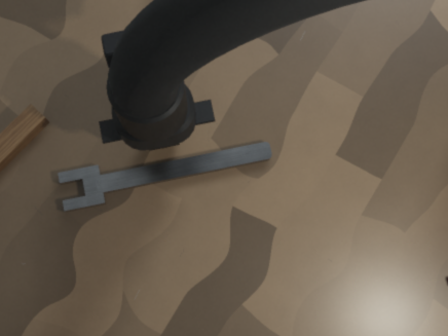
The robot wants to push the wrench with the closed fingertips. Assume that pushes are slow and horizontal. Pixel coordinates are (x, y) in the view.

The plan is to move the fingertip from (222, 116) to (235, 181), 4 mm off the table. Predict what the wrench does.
It slides, and turns clockwise by about 20° (seen from above).
